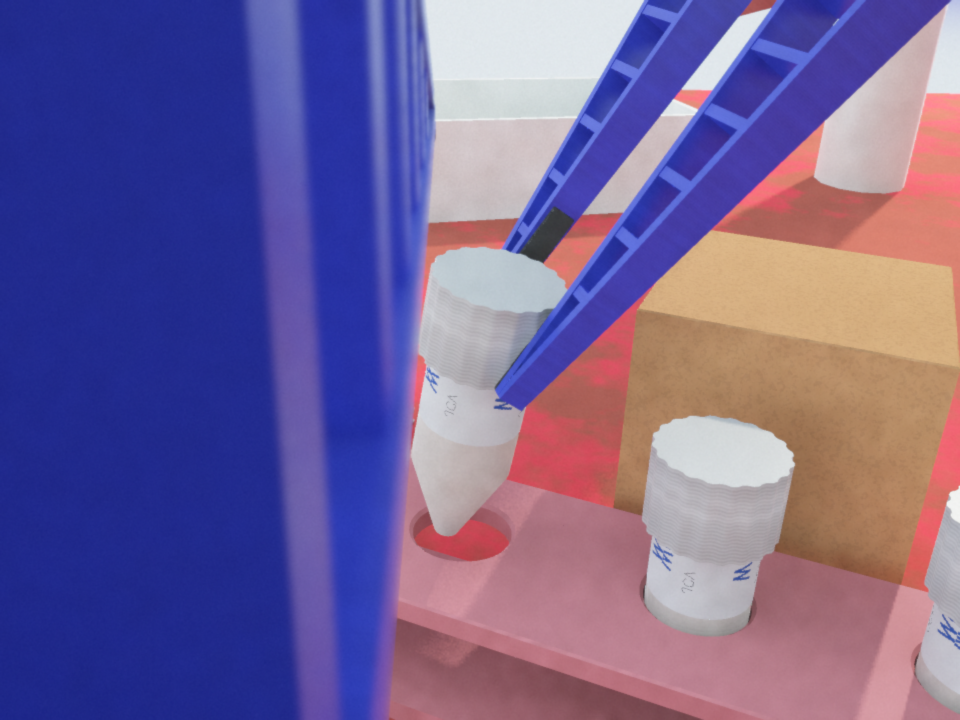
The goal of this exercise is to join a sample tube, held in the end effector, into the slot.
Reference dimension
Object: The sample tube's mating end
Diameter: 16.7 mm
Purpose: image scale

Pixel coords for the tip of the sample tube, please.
(446,528)
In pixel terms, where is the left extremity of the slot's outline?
(412,527)
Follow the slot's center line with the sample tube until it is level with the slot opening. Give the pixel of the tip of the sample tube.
(446,530)
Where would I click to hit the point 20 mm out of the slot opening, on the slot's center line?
(466,429)
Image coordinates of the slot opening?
(462,529)
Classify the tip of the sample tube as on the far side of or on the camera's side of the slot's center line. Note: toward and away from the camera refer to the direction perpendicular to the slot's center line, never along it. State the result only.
camera's side
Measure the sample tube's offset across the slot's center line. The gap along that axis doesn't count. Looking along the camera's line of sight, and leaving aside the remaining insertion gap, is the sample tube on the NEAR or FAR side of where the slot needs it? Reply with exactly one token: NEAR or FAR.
NEAR
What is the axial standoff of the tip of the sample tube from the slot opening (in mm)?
0.5
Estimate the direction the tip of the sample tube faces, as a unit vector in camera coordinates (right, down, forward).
[-0.18, 0.84, 0.51]
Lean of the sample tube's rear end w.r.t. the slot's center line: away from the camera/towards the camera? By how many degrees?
5° towards
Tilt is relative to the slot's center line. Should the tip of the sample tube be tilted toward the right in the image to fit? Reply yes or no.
yes
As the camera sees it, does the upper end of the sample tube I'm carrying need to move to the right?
No
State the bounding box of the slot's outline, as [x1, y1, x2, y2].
[413, 501, 511, 559]
